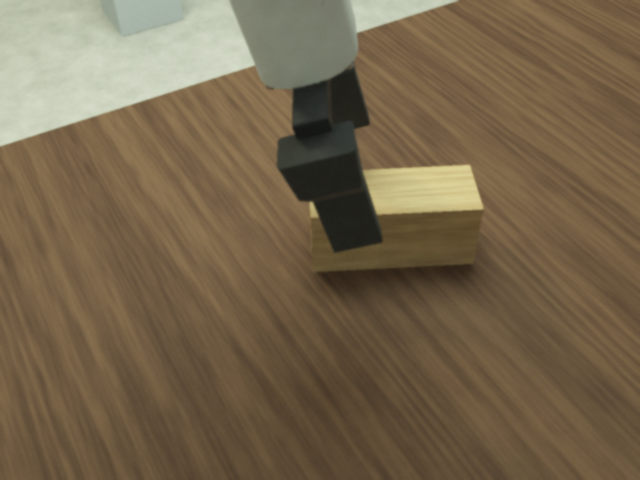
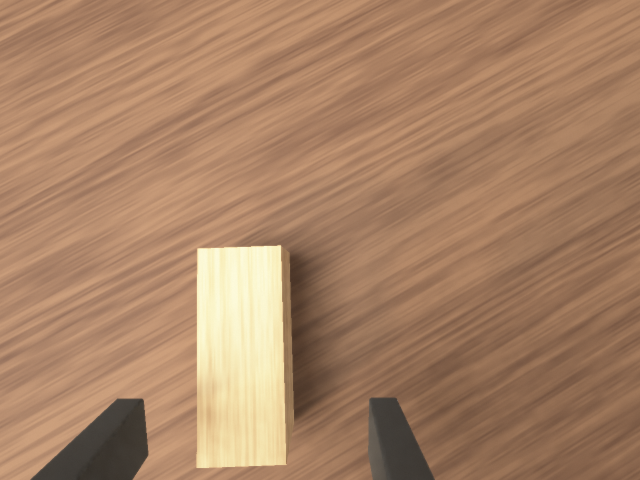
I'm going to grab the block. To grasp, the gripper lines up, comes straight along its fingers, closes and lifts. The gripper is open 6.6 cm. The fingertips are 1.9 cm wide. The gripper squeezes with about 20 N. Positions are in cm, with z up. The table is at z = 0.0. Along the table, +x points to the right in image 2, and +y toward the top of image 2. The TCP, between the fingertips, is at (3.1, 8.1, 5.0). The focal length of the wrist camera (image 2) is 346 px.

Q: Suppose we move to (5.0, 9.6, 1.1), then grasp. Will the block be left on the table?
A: Yes

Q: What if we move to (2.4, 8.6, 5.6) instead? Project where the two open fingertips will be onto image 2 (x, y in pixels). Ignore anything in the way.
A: (109, 419) and (346, 418)

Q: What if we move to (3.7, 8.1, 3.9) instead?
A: (178, 414) and (380, 413)

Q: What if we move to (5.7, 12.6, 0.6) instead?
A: (260, 277) and (411, 277)

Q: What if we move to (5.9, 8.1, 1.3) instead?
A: (260, 389) and (424, 388)

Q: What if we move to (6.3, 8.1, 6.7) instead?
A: (239, 458) and (507, 457)
